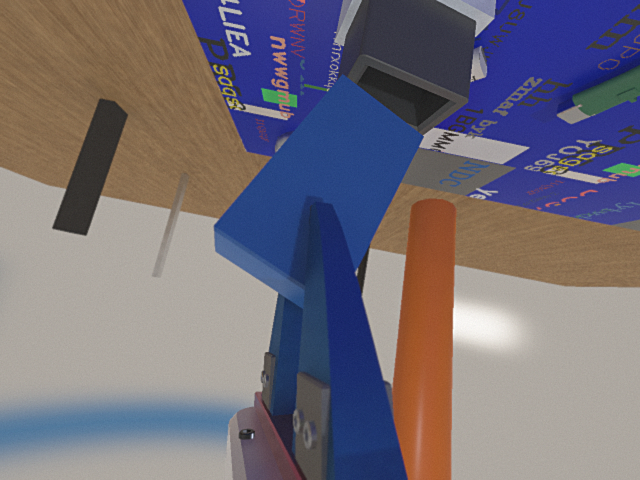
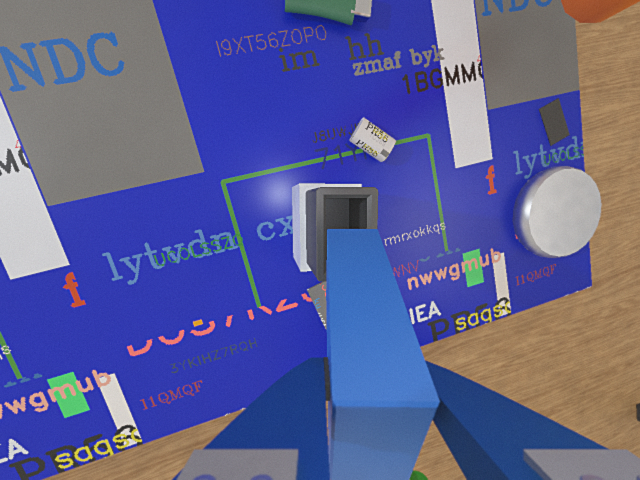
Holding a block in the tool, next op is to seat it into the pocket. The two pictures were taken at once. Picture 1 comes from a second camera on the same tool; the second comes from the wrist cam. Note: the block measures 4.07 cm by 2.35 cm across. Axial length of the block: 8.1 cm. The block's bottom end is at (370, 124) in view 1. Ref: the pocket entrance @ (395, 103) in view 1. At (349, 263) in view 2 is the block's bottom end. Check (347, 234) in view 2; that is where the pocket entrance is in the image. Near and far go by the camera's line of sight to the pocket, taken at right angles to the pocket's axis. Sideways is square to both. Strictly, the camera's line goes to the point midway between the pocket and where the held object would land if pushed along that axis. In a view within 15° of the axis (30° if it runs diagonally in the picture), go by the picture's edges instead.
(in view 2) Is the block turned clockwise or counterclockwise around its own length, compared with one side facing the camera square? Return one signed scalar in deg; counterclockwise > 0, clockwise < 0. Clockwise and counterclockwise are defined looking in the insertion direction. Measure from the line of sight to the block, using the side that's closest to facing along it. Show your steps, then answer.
Across its tip, its midline runs from (328, 263) to (371, 263)
Square to the camera, that would run from (328, 266) to (371, 260)
So it's rolled about 10° clockwise
=> -10

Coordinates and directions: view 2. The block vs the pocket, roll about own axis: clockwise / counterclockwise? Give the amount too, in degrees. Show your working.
Across its tip, its midline runs from (328, 263) to (371, 263)
Matched to the pocket, that would run from (328, 262) to (371, 264)
So it's rolled about 2° counterclockwise
=> 2° counterclockwise

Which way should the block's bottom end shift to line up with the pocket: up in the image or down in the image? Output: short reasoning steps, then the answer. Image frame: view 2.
Tip at (349, 263), pocket at (347, 234)
Gap along the axis ≈ 17.9 mm
Pushed straight in, it lands at (340, 256)
Its miss has a component of 22.4 px down in the image
Scale that way ≈ 1.75 px/mm
Offset = 22.4 / 1.75 = 12.8 mm
=> Up
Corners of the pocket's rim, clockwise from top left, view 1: (367, 69), (449, 104), (416, 130), (345, 103)
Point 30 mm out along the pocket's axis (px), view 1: (386, 161)
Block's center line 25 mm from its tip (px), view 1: (345, 161)
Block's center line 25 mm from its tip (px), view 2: (354, 297)
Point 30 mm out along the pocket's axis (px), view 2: (366, 242)
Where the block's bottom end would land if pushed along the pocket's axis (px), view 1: (376, 88)

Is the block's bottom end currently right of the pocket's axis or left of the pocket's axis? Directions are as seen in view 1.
Left
